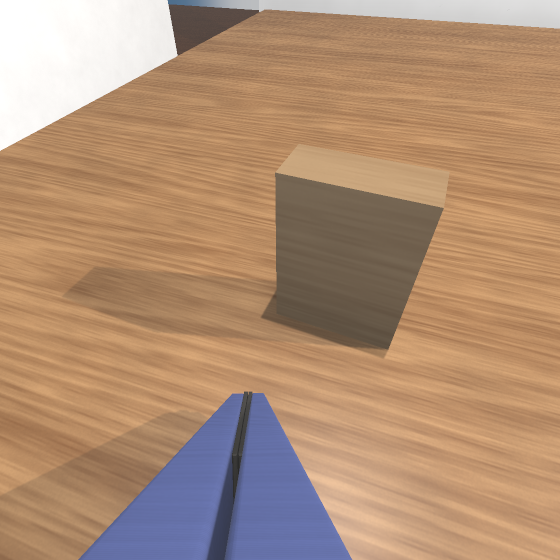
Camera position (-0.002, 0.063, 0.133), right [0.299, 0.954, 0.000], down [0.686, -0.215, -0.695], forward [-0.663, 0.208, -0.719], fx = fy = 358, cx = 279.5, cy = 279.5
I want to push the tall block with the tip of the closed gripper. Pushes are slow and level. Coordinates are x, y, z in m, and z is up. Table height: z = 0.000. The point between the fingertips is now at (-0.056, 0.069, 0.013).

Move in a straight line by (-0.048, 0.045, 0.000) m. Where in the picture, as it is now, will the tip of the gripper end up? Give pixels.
(319, 284)

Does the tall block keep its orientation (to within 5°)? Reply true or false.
false

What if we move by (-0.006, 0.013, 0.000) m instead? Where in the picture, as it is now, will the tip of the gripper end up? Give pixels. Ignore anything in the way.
(278, 384)
